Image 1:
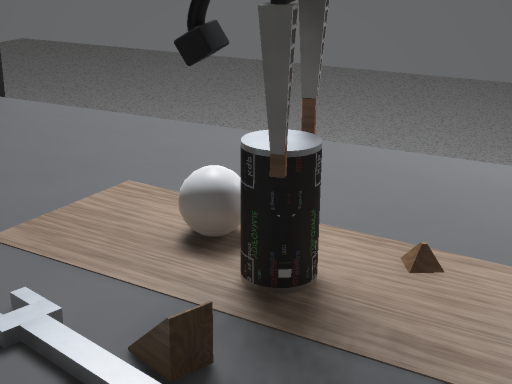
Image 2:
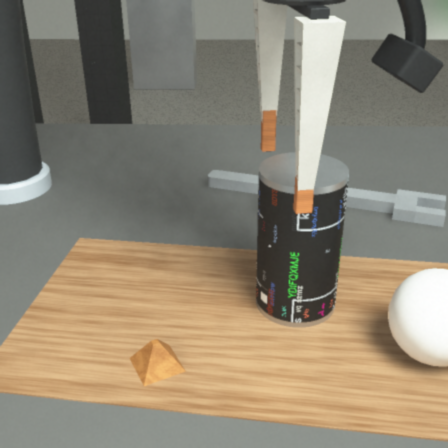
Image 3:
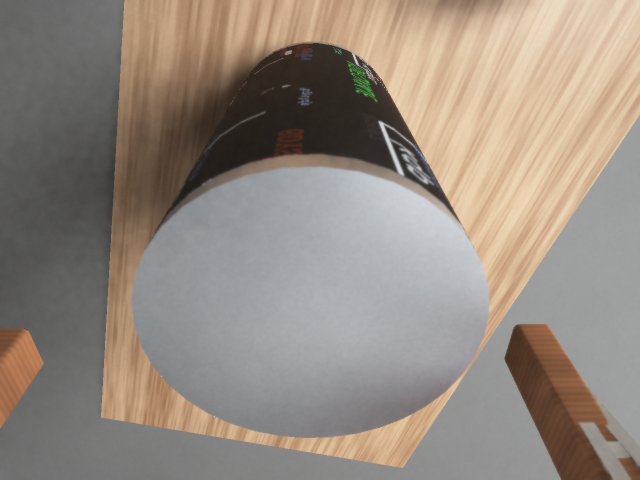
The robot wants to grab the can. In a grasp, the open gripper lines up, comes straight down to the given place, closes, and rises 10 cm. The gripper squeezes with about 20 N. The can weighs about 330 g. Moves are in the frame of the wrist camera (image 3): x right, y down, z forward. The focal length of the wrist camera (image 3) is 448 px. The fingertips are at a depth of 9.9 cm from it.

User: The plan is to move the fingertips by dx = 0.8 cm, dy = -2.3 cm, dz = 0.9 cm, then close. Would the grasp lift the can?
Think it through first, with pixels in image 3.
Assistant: Open fingertips: [93, 241] and [524, 238]
Their height above the table: 9.3 cm
Way in: clear.
The fingers overlap it by 2.9 cm from their tips.
Width at the pads: 6.5 cm
Once gripped, the pads press on it head-on.
Weight: about 330 g
Center of mass: [313, 189], 0.3 cm horizontally from the middle of where it's gripped
The pads can hold that.
Answer: Yes
